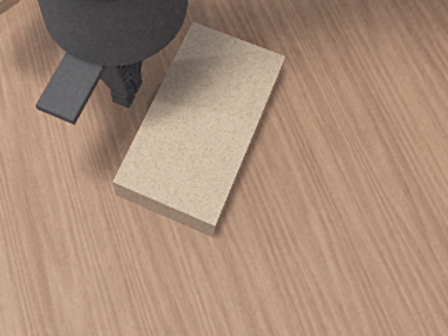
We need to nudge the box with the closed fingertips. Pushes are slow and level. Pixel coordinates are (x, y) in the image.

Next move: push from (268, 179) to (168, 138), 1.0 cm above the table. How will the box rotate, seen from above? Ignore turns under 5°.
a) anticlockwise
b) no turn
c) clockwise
c
